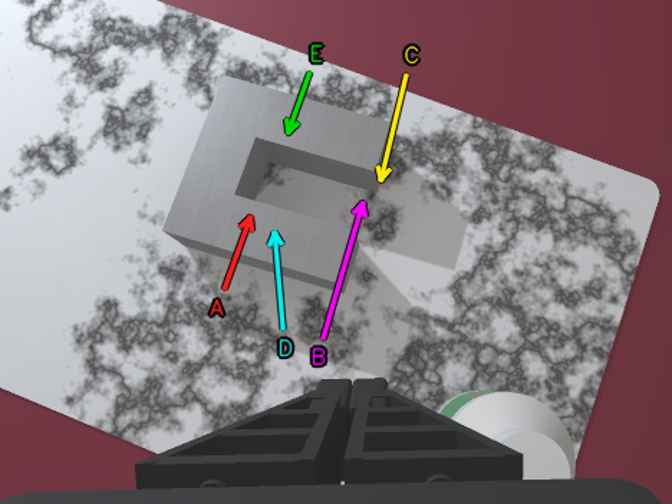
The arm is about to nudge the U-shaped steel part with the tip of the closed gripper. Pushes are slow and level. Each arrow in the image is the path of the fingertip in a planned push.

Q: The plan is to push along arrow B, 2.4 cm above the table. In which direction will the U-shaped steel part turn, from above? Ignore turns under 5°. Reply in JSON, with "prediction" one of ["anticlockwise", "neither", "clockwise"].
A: {"prediction": "anticlockwise"}
